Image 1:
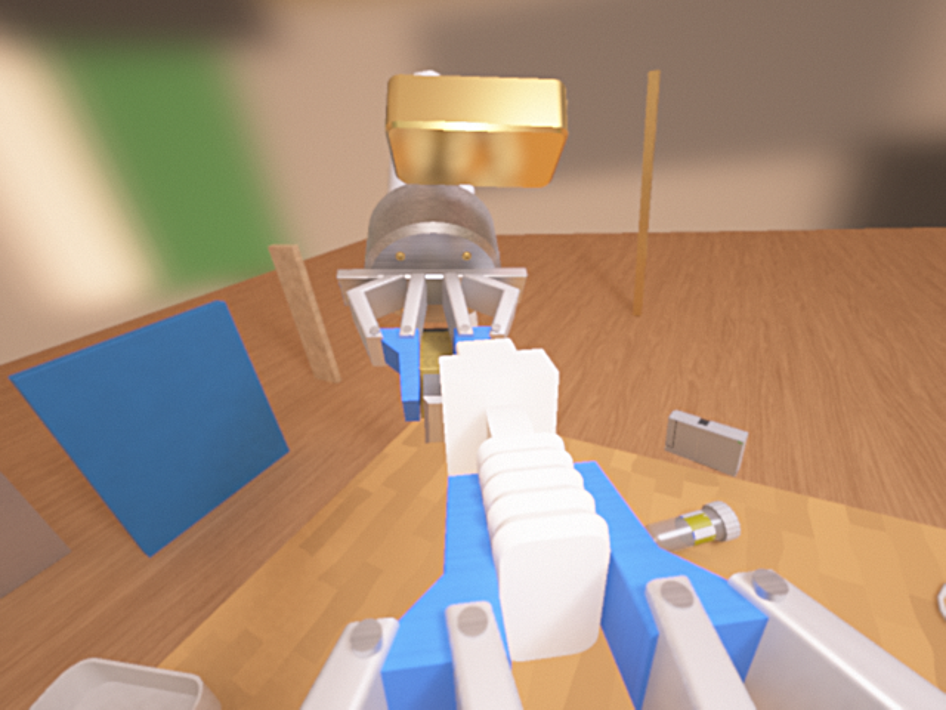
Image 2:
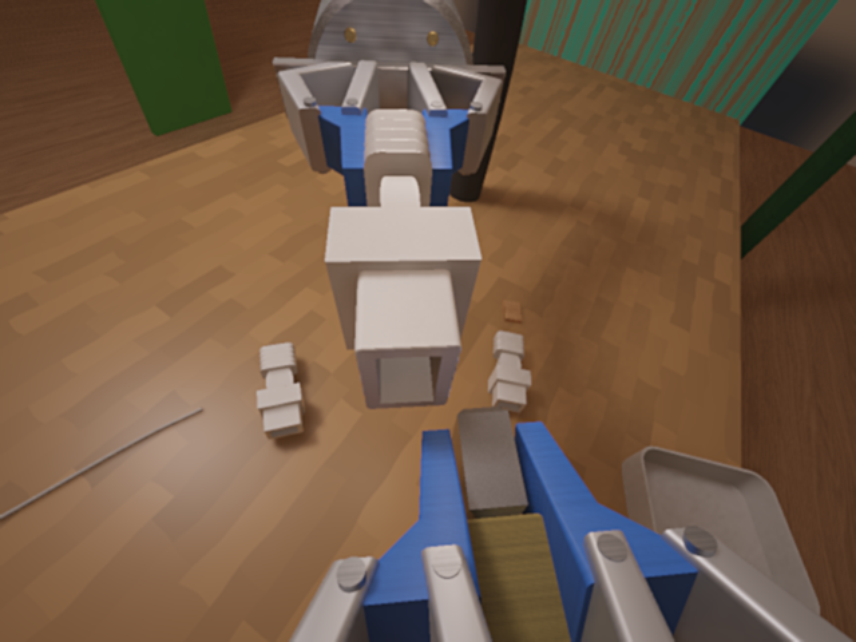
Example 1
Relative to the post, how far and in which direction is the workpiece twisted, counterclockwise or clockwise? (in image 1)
It's twisted 2.8° counterclockwise.
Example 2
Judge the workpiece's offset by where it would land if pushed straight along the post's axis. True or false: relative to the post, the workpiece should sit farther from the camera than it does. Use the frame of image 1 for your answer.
True
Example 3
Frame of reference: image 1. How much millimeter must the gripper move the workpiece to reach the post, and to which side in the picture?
21 mm to the left
